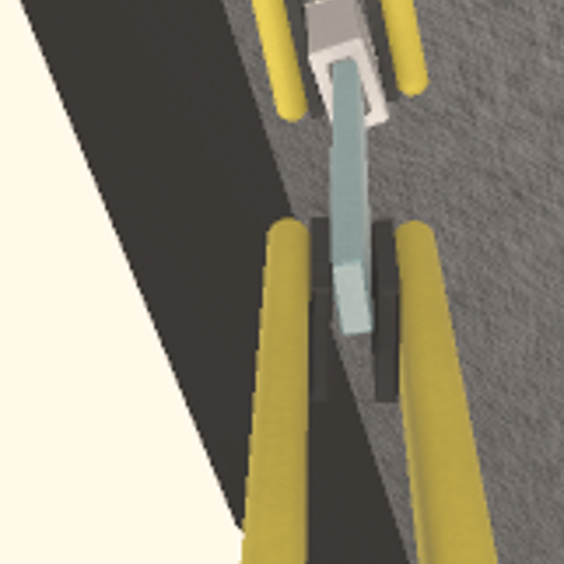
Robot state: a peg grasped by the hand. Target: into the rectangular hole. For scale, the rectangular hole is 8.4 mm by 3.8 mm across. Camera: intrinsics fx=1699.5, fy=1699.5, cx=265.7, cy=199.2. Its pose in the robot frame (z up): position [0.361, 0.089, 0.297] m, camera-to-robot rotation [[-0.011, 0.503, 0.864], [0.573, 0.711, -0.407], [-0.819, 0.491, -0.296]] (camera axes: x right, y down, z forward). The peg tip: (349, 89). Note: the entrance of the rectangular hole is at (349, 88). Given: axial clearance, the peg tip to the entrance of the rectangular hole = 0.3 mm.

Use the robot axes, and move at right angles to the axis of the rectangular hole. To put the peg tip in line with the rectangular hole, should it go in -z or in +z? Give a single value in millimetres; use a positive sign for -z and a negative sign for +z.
0
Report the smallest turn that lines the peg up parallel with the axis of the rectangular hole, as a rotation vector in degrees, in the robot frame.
[-1, -3, 2]
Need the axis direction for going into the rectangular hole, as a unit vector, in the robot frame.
[0.65, -0.62, -0.45]
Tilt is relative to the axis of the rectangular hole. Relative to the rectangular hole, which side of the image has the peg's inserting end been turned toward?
Right
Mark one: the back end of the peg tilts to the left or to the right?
left
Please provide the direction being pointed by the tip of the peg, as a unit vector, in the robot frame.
[0.61, -0.62, -0.49]
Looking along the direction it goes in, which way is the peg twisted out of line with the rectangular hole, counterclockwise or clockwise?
It's twisted 10° clockwise out of line.
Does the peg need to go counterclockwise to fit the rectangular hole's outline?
Yes
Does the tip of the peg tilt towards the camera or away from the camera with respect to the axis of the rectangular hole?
towards
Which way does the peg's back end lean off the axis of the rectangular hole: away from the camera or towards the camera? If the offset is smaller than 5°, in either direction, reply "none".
none
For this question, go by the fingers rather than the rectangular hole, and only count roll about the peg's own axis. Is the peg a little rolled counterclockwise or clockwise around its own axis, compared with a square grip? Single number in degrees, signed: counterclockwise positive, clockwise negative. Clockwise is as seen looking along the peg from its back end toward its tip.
9
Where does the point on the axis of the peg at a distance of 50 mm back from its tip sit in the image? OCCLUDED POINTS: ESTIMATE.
(351, 240)
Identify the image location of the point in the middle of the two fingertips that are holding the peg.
(350, 268)
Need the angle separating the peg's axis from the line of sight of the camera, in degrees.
19°
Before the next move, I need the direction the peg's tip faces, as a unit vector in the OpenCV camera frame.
[0.04, -0.38, 0.92]
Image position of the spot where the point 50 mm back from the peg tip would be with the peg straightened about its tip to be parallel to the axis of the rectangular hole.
(366, 220)
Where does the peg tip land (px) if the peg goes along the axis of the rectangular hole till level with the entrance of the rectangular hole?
(348, 88)
